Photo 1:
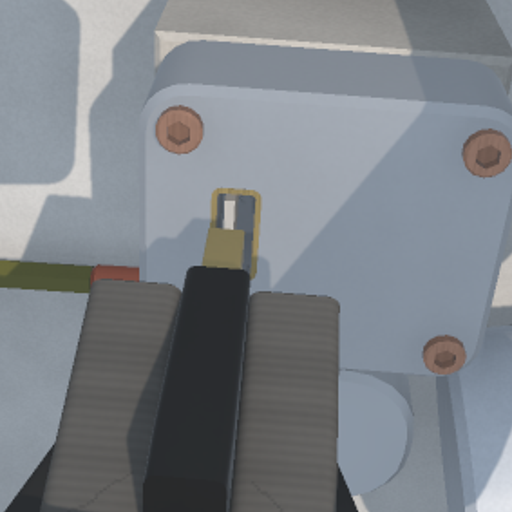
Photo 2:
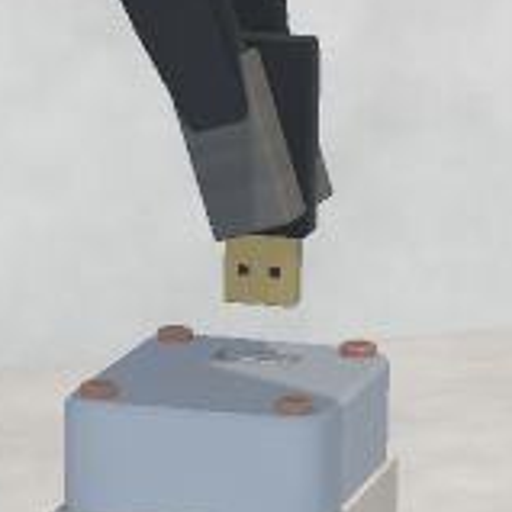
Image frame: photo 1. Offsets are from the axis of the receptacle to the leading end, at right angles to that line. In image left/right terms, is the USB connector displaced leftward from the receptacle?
Yes
